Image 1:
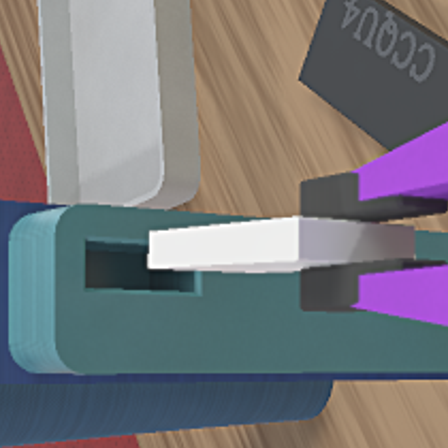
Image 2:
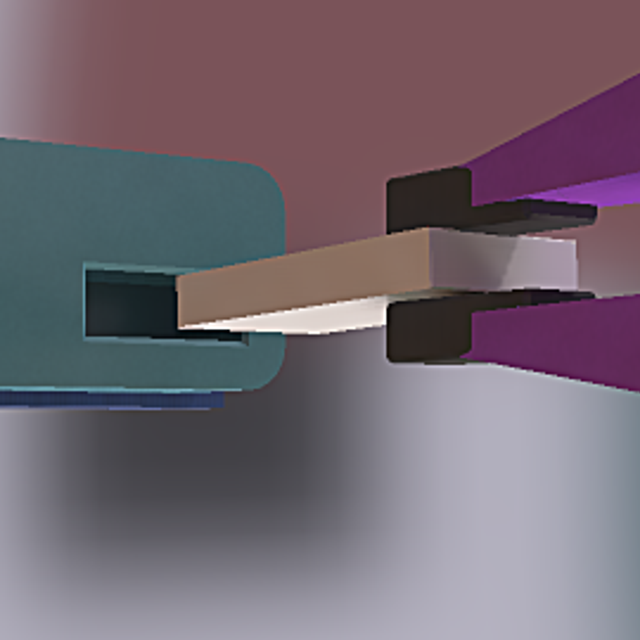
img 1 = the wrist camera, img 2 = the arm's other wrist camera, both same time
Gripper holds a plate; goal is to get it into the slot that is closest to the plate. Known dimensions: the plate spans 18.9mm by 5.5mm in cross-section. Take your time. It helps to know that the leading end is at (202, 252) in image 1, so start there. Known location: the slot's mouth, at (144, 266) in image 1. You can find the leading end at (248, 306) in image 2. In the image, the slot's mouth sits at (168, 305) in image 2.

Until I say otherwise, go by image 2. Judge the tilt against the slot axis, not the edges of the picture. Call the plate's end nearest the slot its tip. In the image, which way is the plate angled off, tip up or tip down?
Tip down
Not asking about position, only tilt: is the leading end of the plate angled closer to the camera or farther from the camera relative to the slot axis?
Closer
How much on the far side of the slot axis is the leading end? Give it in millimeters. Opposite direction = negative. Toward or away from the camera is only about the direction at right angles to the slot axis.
-0.3
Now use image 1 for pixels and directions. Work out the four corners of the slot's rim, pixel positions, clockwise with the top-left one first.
(87, 240), (197, 246), (197, 292), (87, 288)
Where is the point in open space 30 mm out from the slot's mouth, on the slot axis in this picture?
(246, 254)
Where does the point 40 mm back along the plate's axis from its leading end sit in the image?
(353, 242)
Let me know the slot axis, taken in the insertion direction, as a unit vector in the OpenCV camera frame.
[-0.58, 0.00, 0.81]
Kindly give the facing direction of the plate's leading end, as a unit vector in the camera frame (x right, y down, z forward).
[-0.53, -0.04, 0.85]
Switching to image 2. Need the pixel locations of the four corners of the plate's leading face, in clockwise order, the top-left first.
(175, 276), (315, 285), (316, 334), (176, 327)
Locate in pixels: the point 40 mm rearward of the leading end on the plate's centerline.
(499, 264)
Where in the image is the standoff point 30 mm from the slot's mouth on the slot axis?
(311, 288)
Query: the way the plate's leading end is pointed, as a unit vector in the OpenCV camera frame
[-0.62, 0.04, 0.78]
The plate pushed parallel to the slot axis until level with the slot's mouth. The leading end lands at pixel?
(167, 314)
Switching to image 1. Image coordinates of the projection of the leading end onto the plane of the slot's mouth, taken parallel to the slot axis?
(145, 260)
